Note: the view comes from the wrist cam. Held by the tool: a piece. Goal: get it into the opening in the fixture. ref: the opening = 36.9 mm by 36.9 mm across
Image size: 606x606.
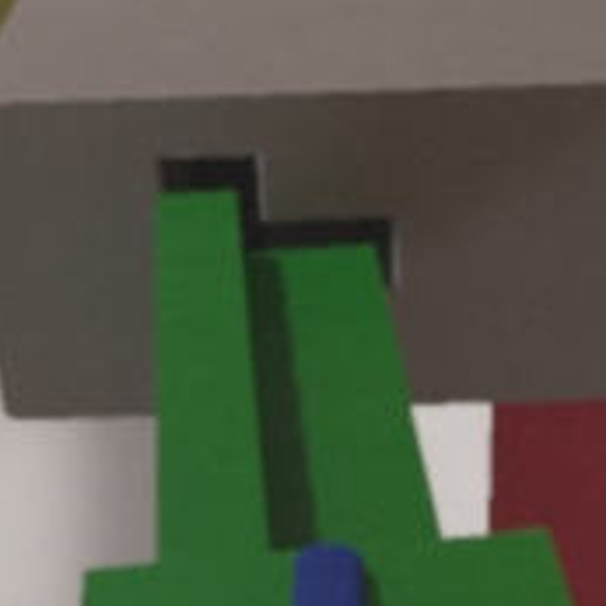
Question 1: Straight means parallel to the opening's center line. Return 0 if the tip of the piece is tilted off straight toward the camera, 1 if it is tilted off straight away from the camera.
0
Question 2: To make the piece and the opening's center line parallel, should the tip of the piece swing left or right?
right
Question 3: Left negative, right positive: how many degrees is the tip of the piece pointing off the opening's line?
-5°
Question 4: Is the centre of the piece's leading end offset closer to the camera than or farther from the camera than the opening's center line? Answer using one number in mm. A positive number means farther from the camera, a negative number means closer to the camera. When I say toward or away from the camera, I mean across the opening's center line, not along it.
0.2
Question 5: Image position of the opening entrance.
[282, 257]
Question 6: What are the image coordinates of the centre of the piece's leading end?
[268, 270]
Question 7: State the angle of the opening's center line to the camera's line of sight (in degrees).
31
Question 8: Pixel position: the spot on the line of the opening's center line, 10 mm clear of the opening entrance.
[281, 290]
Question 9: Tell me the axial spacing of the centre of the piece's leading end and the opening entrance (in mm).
3.9
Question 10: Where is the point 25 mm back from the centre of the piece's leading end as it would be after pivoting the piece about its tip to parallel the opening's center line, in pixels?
[265, 363]
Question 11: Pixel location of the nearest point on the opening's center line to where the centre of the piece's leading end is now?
[281, 270]
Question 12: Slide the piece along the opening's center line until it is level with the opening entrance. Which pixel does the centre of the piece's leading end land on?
[268, 258]
